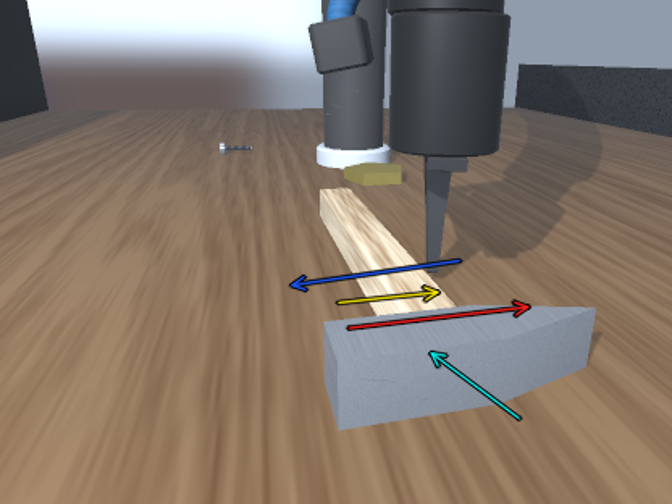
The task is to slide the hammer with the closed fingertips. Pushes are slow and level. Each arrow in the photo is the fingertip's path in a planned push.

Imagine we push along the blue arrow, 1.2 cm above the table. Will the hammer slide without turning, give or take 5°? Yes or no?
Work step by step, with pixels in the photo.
The push goes from [459, 260] to [292, 285].
In the photo, it goes mostly left.
The center of mass is at [429, 337].
The push's line passes above the center of mass.
Pushing left, above the center of mass, turns it counterclockwise.
Answer: No
